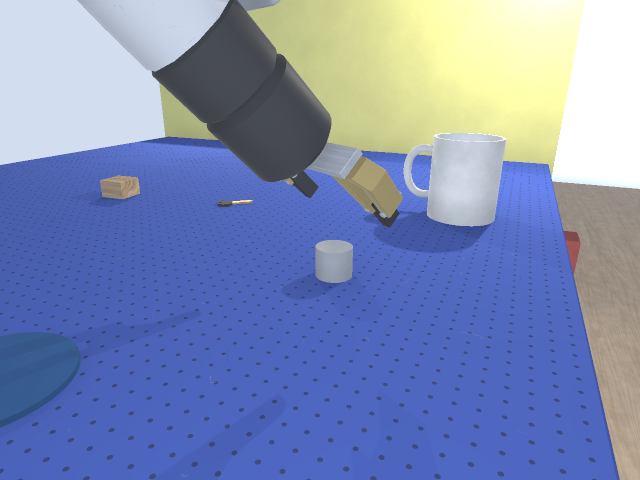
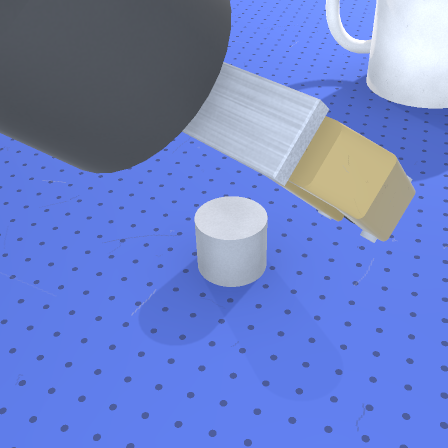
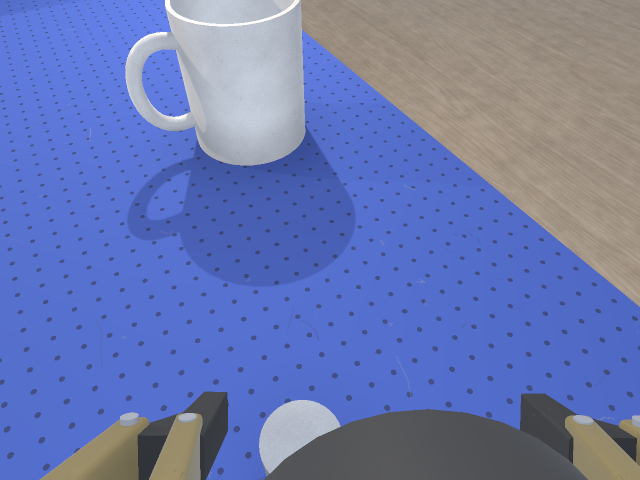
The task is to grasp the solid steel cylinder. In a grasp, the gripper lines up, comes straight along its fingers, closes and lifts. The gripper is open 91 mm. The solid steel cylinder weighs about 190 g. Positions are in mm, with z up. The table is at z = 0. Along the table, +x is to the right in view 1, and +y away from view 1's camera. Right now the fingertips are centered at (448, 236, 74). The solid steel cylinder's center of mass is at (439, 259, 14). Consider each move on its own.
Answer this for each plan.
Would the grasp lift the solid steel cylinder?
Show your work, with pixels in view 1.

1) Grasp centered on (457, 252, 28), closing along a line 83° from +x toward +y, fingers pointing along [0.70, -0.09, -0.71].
Open fingertips: (352, 270) and (358, 232)
Their height above the table: 28 mm
Way in: clear.
The fingers overlap it by 6 mm from their tips.
They meet a corner or a slope.
That's too steep for friction to hold.
Answer: No.

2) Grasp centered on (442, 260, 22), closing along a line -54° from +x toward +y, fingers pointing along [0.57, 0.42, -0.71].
Open fingertips: (308, 237) and (372, 268)
Their height above the table: 22 mm
Way in: clear.
The fingers overlap it by 14 mm from their tips.
Width at the pads: 32 mm
Once gripped, the pads press on it head-on.
Weight: about 190 g
Center of mass: (334, 260)
The pads can hold that.
Answer: Yes.

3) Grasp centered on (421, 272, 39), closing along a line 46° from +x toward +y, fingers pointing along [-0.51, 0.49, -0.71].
Open fingertips: (276, 241) and (347, 218)
Their height above the table: 39 mm
Way in: clear.
Between the pads: nothing. They close 10 mm to the side of it.
Answer: No.

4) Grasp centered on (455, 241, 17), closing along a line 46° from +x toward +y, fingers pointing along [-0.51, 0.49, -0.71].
Open fingertips: (316, 281) and (385, 251)
Their height above the table: 17 mm
Way in: clear.
Between the pads: nothing. They close 4 mm short of it.
Answer: No.
